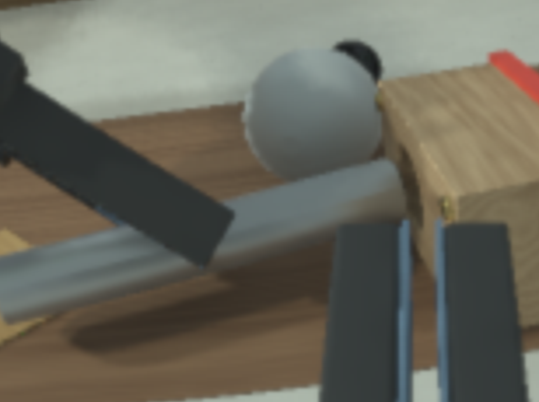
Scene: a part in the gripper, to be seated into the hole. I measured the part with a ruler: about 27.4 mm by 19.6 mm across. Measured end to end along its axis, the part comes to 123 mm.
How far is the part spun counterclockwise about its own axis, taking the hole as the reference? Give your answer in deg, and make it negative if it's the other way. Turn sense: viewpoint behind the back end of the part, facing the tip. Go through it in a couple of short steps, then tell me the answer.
Across its tip, its midline runs from (384, 162) to (400, 216)
Matched to the hole, that would run from (389, 164) to (394, 214)
So it's rolled about 29° counterclockwise
Answer: 29

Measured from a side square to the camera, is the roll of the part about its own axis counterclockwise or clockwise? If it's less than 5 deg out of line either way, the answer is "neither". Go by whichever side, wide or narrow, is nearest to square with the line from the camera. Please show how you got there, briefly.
Across its tip, its midline runs from (384, 162) to (400, 216)
Square to the camera, that would run from (384, 162) to (399, 216)
So it's rolled about 1° counterclockwise
Answer: neither

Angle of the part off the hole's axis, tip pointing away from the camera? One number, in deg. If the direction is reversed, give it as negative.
10

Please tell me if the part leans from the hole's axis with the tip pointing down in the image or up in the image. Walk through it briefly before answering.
Tip at (392, 189)
50 mm back along its center line: (236, 231)
If it were straight, that would be at (232, 218)
The difference has a component of 14.2 px down in the image
At about 3.35 px/mm, that's 14.2 / 3.35 = 4.2 mm
Its back end leans asin(4.2 / 50) = 5° that way, so its tip points up in the image
Answer: up
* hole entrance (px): (409, 187)
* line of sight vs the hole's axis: 80 deg
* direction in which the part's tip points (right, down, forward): [0.90, -0.21, 0.39]
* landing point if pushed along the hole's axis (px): (406, 186)
